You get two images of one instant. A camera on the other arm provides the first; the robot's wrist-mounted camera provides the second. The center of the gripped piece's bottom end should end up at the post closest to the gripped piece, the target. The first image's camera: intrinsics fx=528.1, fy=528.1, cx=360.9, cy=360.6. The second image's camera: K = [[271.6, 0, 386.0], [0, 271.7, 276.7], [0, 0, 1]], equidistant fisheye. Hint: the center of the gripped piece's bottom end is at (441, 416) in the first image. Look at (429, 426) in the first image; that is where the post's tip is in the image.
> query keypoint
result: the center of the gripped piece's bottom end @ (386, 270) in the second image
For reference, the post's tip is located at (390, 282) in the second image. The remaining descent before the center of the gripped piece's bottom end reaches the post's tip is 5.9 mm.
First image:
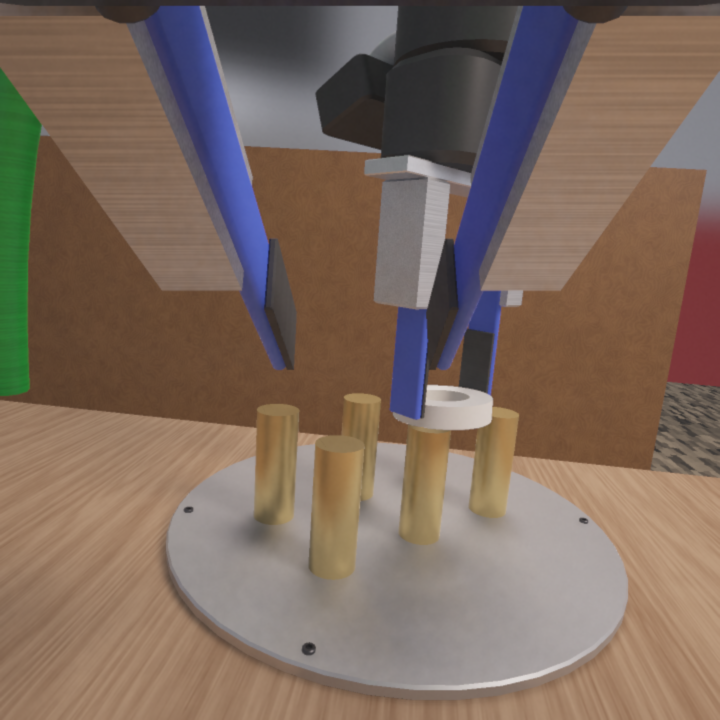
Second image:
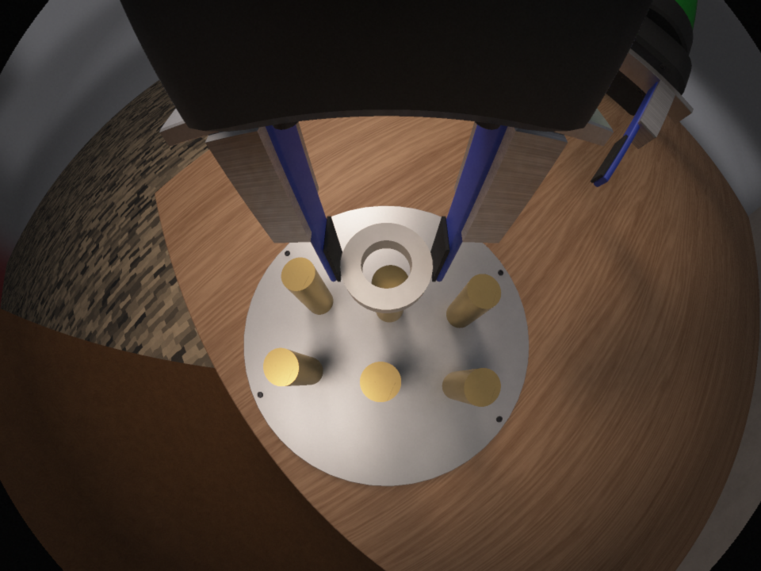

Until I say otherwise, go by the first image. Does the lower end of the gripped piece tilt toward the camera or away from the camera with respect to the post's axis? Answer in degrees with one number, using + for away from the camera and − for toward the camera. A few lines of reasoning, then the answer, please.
Lower end at (441, 416)
10 mm back along its center line: (442, 396)
If it were straight, that would be at (443, 397)
The difference has a component of 0.2 px away from the camera
At about 0.5 px/mm, that's 0.2 / 0.5 = 0.4 mm
Its top leans asin(0.4 / 10) = 2° that way, so its lower end points toward the camera
Final answer: -2
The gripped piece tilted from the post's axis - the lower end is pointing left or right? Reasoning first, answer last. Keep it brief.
Lower end at (441, 416)
10 mm back along its center line: (442, 396)
If it were straight, that would be at (443, 397)
The difference has a component of 1.1 px left
At about 2.05 px/mm, that's 1.1 / 2.05 = 0.5 mm
Its top leans asin(0.5 / 10) = 3° that way, so its lower end points right
Final answer: right
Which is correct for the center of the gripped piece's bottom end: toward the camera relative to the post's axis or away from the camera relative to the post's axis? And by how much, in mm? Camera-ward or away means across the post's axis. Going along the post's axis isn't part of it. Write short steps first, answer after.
The first image: lower end at (441, 416), post at (429, 426)
The second image: lower end at (386, 270), post at (390, 282)
Let g be the gap along the axis, d the offset away from the first image's camera, and s the offset to the right in the first image
s ≈ 5.3 mm
In the first image it looks 5.3 mm out along the axis: 0.95 g + 0.3 d = 5.3
In the second image it looks -2.6 mm across the axis (right is positive): -0.77 d - 0.64 s = -2.6
Solving: g = 5.9 mm, d = -1.0 mm
Final answer: toward, 1.0 mm
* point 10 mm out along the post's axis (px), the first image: (431, 406)
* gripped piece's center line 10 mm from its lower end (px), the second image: (386, 264)
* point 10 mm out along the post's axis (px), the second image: (390, 276)
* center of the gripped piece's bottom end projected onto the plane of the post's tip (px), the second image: (386, 274)
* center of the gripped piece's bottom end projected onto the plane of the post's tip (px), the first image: (440, 428)
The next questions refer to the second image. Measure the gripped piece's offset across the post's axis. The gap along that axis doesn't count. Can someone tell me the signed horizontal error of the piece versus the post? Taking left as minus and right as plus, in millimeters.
-2.4 mm
